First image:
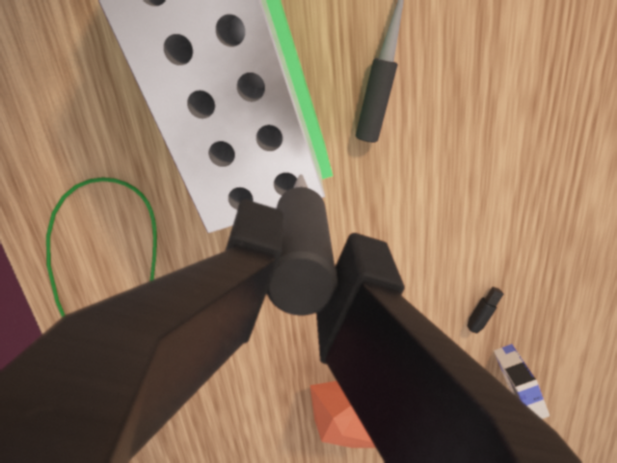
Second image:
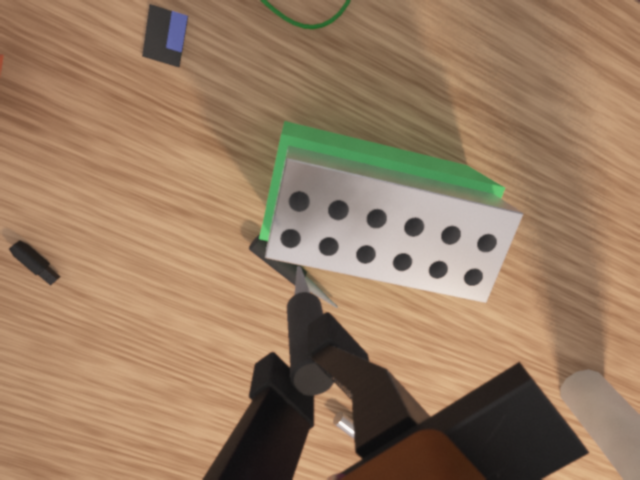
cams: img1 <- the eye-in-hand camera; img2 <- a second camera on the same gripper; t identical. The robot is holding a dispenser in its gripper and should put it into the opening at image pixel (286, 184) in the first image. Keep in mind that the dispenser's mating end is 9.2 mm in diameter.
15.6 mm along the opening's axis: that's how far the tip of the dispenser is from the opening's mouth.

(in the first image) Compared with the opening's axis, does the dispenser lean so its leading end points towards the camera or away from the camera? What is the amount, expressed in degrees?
away, 3°
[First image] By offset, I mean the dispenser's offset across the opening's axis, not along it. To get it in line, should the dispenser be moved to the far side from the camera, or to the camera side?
To the far side from the camera, 8.7 mm.
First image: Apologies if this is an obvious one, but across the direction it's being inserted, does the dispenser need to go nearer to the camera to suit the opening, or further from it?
further
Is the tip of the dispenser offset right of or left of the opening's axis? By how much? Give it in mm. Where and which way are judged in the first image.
right, 5.9 mm
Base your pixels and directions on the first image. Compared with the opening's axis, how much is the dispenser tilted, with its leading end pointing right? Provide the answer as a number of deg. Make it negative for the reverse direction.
1
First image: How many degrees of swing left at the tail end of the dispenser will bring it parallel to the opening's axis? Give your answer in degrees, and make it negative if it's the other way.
-1
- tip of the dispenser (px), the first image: (300, 176)
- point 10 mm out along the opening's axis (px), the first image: (285, 192)
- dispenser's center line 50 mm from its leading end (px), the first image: (301, 224)
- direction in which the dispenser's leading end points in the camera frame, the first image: [-0.01, -0.39, 0.92]
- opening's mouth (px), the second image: (290, 238)
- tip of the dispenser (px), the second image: (298, 267)
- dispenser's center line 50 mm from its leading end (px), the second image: (306, 321)
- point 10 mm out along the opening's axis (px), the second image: (290, 245)
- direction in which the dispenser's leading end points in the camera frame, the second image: [-0.09, -0.38, 0.92]
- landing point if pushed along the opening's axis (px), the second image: (298, 255)
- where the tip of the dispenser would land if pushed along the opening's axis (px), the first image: (300, 164)
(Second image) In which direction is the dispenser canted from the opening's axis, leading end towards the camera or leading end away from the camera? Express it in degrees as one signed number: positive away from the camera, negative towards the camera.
-1
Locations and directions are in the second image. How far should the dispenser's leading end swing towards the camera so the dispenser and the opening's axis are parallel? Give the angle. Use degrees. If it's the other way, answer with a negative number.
-1
